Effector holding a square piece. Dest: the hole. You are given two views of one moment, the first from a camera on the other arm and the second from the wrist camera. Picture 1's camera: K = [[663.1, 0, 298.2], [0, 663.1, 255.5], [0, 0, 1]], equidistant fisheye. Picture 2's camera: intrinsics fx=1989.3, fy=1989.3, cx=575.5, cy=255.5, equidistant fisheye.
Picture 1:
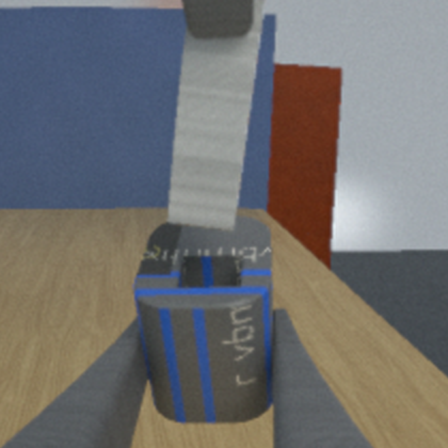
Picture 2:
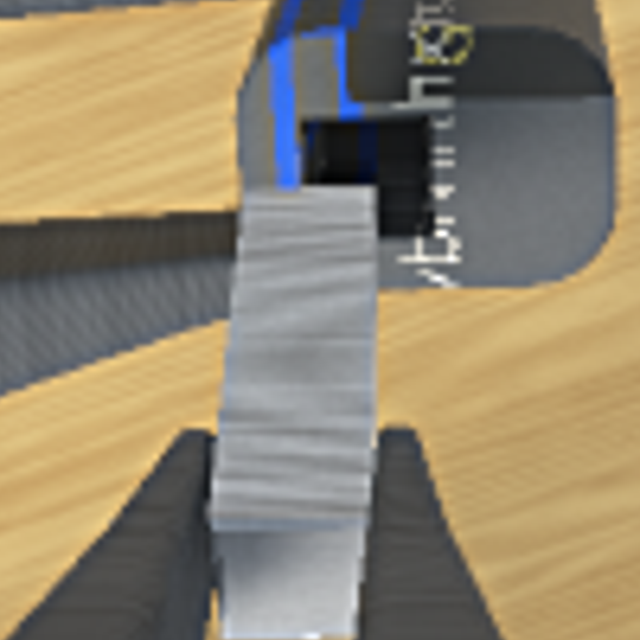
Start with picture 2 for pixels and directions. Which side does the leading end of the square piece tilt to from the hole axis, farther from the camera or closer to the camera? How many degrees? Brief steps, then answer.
Leading end at x=312, y=239
30 mm back along its center line: x=300, y=467
If it were straight, that would be at x=278, y=409
The difference has a component of 56.8 px farther from the camera
At about 12.55 px/mm, that's 56.8 / 12.55 = 4.5 mm
Its back end leans asin(4.5 / 30) = 9° that way, so its leading end points closer to the camera
=> closer, 9°
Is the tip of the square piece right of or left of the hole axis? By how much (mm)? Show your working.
Leading end at x=312, y=239, hole at x=368, y=179
Gap along the axis ≈ 13.0 mm
Pushed straight in, it lands at x=324, y=181
Its miss has a component of 43.3 px left
Scale that way ≈ 11.29 px/mm
Offset = 43.3 / 11.29 = 3.8 mm
=> left, 3.8 mm
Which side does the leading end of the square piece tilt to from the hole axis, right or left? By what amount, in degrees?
left, 4°
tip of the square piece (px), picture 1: x=203, y=215
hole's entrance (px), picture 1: x=210, y=269
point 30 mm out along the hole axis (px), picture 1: x=198, y=110
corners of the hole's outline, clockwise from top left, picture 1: x=183, y=254, x=242, y=253, x=240, y=285, x=176, y=287
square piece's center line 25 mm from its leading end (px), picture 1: x=220, y=68
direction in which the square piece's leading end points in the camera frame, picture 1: [-0.15, 0.88, 0.46]
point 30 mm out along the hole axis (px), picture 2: x=347, y=325
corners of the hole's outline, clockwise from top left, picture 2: x=301, y=120, x=430, y=117, x=434, y=237, x=308, y=240
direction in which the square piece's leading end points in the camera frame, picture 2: [-0.08, -0.54, 0.84]
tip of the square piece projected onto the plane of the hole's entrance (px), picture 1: x=209, y=281
